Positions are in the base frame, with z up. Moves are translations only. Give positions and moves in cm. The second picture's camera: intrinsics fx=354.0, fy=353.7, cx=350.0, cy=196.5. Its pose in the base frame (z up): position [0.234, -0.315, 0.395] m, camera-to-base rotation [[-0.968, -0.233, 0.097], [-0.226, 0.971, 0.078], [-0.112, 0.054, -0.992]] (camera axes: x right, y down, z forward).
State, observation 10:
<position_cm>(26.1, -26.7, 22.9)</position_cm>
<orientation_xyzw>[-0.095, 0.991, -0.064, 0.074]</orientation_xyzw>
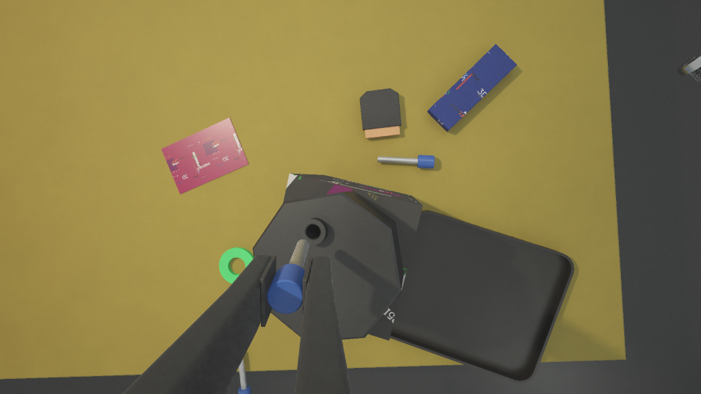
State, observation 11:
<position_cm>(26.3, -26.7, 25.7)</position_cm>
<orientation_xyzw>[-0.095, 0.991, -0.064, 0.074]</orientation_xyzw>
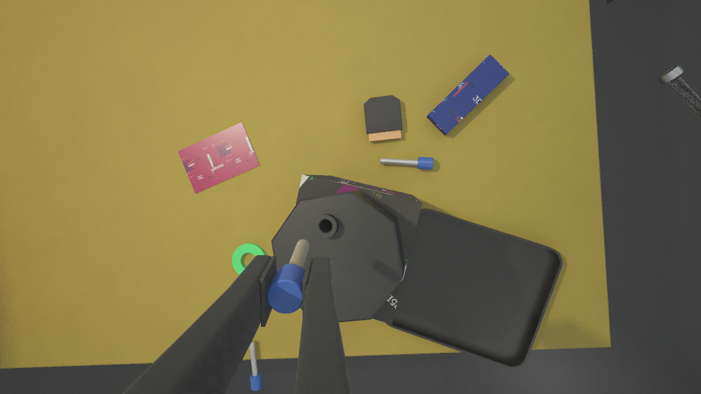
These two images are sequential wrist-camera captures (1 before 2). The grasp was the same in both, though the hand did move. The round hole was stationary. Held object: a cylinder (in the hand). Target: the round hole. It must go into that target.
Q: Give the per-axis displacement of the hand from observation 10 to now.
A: (0.2, 0.0, 2.8)
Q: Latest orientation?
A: [-0.095, 0.991, -0.064, 0.074]
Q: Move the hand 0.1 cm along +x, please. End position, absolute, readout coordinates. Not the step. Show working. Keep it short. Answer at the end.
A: Now at (26.3, -26.7, 25.7)
Move by (0.1, 0.0, 0.0)
x: 26.3 + 0.1 = 26.4
y: -26.7 + 0.0 = -26.7
z: 25.7 + 0.0 = 25.7
Answer: (26.4, -26.7, 25.7)
